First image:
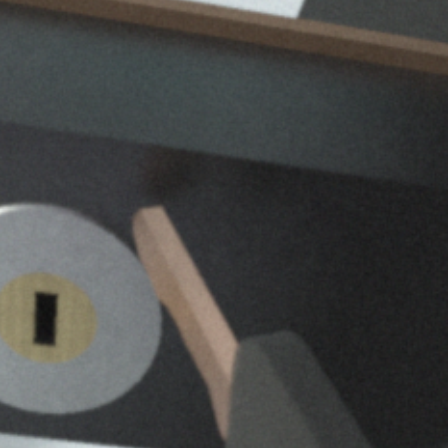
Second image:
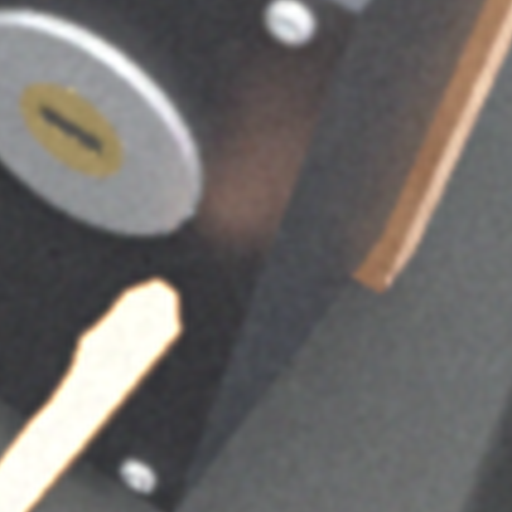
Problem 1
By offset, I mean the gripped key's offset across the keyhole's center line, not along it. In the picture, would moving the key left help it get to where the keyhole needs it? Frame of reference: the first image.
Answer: Yes
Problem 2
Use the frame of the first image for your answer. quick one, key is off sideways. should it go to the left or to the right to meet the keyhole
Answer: to the left
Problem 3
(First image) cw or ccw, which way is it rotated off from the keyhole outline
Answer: ccw
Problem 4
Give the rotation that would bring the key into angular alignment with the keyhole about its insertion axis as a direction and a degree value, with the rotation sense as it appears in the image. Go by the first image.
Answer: clockwise 7 deg
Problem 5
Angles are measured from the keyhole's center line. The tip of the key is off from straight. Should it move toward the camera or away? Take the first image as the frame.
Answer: away
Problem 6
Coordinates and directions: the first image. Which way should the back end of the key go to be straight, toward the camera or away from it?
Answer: Toward the camera, by 3°.
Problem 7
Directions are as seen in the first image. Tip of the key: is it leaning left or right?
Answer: Left.
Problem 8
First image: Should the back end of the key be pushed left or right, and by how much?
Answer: Left, 20°
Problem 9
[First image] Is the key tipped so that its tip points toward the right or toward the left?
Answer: Its tip points toward the left.
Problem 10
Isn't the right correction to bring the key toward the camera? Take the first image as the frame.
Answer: No
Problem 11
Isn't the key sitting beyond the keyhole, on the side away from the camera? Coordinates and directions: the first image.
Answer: No
